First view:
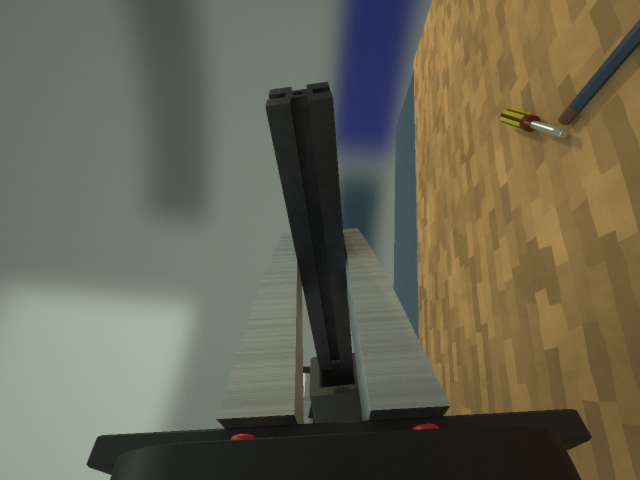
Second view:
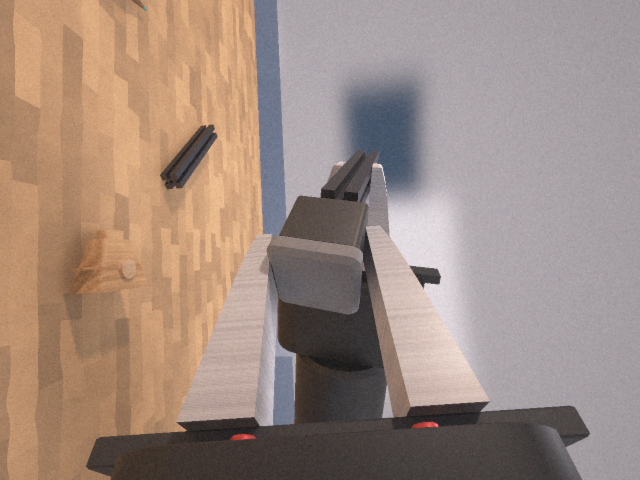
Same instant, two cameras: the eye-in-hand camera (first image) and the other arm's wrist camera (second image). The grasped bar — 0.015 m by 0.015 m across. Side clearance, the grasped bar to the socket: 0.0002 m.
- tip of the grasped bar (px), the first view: (335, 353)
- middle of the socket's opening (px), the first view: (337, 372)
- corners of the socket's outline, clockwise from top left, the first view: (321, 363), (351, 360), (355, 382), (321, 386)
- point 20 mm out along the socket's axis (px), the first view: (332, 336)
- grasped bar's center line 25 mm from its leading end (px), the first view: (330, 320)
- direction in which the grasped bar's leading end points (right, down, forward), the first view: [0.12, 0.77, 0.63]
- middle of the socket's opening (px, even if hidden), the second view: (332, 226)
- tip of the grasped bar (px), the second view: (338, 209)
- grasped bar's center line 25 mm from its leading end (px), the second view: (348, 192)
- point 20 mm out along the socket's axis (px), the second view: (342, 195)
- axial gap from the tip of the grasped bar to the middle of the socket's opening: 10.5 mm
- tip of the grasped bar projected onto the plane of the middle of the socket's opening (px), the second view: (332, 226)
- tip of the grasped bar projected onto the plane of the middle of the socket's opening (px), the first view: (337, 372)

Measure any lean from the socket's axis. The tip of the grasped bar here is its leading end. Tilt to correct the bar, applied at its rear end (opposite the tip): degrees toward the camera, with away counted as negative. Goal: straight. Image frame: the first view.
-21°

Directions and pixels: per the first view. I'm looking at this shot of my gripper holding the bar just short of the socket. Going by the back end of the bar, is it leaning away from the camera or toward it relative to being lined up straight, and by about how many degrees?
Toward the camera, 21°

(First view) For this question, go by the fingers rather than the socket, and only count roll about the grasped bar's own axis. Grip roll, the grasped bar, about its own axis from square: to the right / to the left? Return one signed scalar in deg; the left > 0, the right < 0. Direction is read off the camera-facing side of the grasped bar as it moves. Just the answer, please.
-1

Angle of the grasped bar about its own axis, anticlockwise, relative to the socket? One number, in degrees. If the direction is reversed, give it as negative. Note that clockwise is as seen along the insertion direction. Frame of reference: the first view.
0

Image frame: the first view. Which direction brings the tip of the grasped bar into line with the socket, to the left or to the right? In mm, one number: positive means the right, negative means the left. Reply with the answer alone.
-0.1
